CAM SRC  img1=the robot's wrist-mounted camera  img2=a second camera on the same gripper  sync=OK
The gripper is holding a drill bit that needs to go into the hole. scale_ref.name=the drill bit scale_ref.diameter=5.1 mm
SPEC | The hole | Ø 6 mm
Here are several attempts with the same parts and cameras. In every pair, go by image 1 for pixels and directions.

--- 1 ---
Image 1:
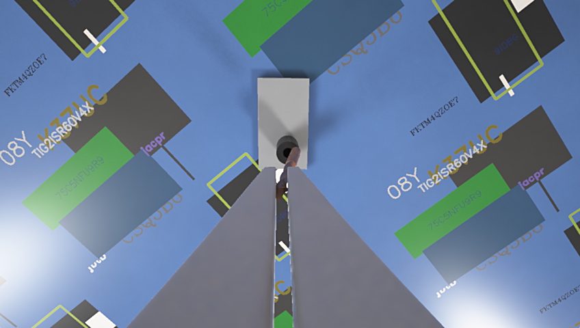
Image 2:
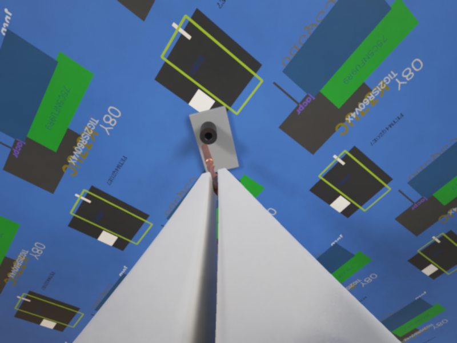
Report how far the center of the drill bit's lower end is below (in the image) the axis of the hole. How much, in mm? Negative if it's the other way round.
-3.7
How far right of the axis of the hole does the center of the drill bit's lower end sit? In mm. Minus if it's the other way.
4.0
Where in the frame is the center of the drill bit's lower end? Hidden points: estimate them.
x=296, y=151
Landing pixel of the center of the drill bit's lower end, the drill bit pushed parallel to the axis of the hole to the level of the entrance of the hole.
x=295, y=146
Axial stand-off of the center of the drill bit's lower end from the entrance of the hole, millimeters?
11.1 mm

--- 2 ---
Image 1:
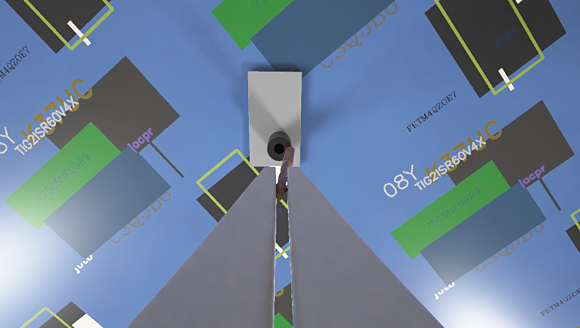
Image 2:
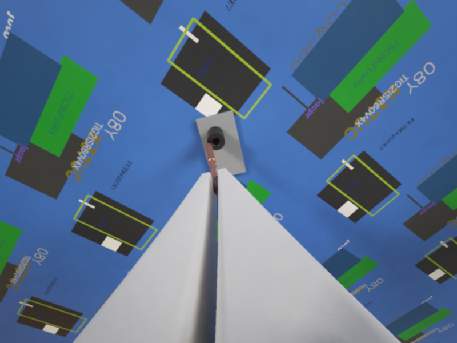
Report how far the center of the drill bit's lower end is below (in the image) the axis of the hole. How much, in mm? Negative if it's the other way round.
-0.1
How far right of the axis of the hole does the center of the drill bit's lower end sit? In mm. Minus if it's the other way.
6.0
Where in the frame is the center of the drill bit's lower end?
x=290, y=150
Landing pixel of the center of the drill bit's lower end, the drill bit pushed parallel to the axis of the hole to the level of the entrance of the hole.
x=290, y=149
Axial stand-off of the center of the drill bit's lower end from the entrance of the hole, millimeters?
4.4 mm

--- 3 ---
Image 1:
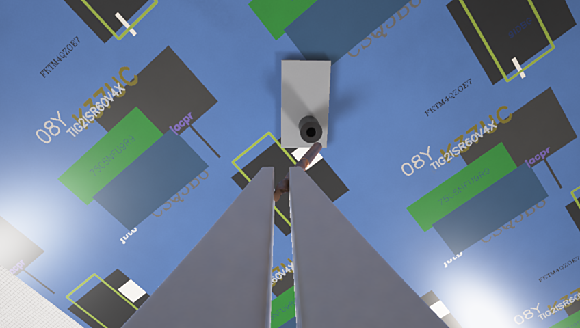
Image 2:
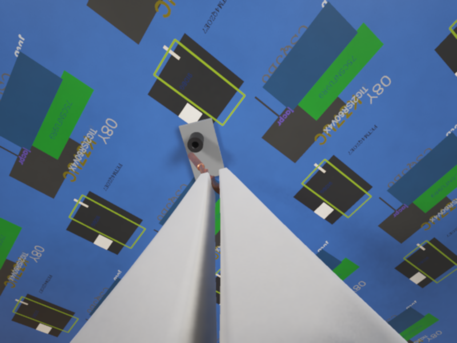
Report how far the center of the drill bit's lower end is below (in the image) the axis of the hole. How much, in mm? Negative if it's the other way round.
1.0
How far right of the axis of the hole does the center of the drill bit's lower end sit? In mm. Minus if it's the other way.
0.9
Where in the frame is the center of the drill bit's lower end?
x=317, y=146
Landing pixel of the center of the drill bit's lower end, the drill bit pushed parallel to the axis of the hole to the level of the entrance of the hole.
x=312, y=134
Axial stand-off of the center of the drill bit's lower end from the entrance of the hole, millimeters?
Hard to tell at this size: about 11 to 33 mm. A closer look would settle it.

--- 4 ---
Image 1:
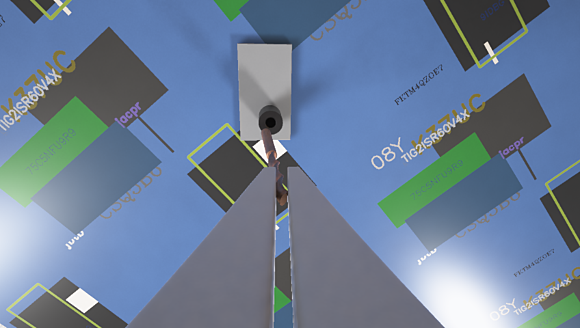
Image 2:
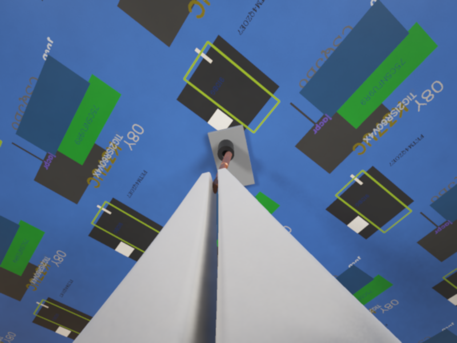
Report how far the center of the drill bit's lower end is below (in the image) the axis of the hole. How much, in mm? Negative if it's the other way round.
2.9
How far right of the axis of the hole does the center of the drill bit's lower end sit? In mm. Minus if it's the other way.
-3.0
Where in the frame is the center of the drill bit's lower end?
x=265, y=132
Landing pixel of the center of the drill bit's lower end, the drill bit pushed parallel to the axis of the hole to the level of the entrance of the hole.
x=265, y=128
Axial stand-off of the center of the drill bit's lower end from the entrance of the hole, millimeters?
11.0 mm

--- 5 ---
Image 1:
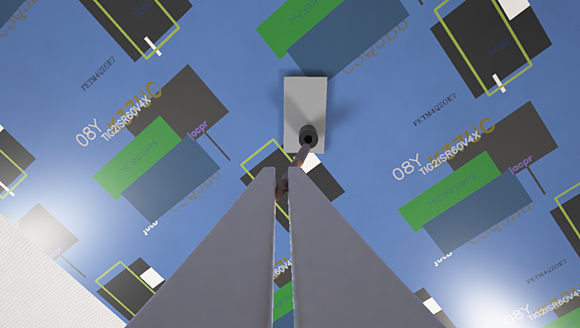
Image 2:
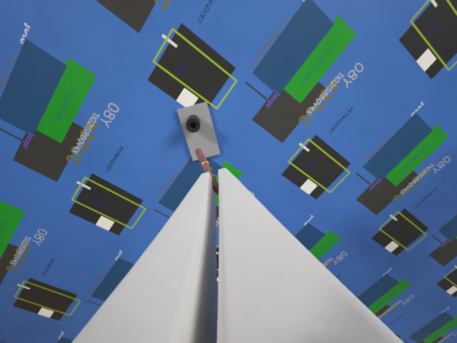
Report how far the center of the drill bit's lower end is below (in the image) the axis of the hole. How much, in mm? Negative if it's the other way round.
-8.2
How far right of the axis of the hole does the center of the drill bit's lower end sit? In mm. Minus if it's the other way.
-2.5
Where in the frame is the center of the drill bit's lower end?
x=306, y=148
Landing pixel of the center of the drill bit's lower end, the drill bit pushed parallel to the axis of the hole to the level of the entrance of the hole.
x=305, y=128
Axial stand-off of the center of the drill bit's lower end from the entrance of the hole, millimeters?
Hard to tell at this size: about 35 to 60 mm. A closer look would settle it.
